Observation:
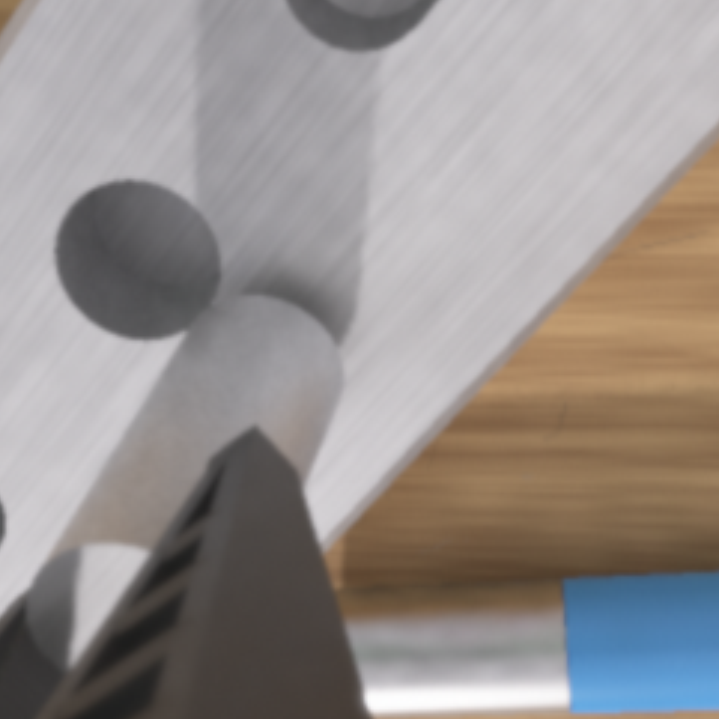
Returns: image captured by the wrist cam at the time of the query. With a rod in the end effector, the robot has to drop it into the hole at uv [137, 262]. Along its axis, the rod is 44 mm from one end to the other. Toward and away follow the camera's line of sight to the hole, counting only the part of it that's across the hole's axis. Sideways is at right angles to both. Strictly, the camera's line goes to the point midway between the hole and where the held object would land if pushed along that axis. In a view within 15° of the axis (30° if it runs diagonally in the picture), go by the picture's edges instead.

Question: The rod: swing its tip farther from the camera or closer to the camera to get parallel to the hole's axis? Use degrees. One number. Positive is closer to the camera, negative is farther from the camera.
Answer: -8
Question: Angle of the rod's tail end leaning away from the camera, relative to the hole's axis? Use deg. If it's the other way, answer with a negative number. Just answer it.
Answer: 8
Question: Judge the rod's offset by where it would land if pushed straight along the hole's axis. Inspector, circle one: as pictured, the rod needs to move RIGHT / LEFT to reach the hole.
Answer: Left
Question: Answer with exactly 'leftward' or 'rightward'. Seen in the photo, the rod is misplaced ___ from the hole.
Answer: rightward
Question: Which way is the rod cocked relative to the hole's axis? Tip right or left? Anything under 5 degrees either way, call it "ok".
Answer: ok
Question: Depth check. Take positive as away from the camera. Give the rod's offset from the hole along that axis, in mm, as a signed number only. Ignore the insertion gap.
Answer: +3
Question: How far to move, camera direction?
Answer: 3 mm toward the camera.
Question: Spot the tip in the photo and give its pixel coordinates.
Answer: (262, 370)
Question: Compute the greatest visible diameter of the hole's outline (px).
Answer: 172
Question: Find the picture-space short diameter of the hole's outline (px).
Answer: 154
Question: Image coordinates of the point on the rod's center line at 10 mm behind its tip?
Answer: (237, 418)
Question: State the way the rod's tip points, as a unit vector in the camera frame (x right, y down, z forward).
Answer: [0.22, -0.54, 0.81]
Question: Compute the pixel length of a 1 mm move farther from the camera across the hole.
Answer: 8.6
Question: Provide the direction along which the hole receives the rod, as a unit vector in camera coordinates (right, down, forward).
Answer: [0.12, -0.47, 0.88]
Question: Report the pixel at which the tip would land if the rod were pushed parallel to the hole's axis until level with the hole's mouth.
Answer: (267, 356)
